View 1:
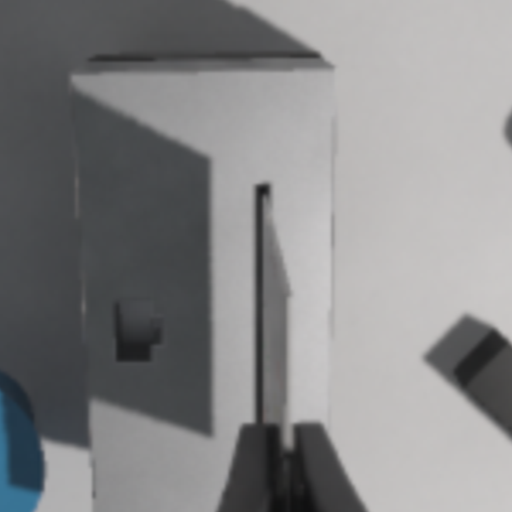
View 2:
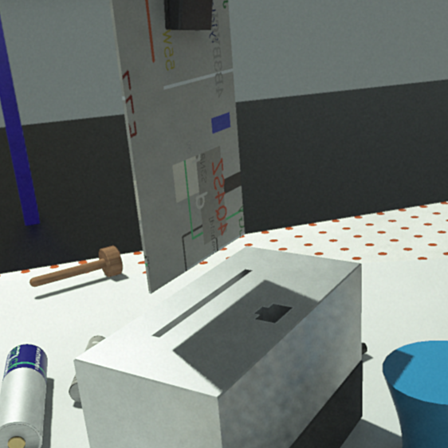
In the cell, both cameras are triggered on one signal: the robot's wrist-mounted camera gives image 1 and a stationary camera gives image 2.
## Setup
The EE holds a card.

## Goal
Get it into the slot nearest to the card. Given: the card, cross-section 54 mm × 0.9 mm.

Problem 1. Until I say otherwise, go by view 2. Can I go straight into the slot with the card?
Yes. It's lined up and straight, so slide it straight in.

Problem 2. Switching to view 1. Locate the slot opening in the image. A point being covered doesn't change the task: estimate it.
(262, 329)

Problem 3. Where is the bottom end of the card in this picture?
(264, 342)

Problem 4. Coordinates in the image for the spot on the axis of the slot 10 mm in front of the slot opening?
(264, 342)

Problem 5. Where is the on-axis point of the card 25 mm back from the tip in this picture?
(269, 378)

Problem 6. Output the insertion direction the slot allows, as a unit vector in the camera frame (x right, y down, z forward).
[0.01, -0.38, 0.93]

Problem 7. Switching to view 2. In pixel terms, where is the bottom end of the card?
(201, 261)

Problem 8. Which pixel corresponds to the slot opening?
(206, 300)

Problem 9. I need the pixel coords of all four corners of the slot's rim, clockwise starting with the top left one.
(150, 335), (245, 269), (252, 270), (159, 337)

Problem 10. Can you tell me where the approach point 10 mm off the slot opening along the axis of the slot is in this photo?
(203, 272)

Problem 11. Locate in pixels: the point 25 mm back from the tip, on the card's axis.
(193, 186)

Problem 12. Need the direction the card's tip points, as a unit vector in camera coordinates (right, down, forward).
[0.05, 0.91, 0.41]

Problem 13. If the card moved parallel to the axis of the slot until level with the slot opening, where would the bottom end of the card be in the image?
(205, 301)

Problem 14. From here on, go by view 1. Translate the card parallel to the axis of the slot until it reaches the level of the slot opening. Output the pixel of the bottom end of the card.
(262, 325)
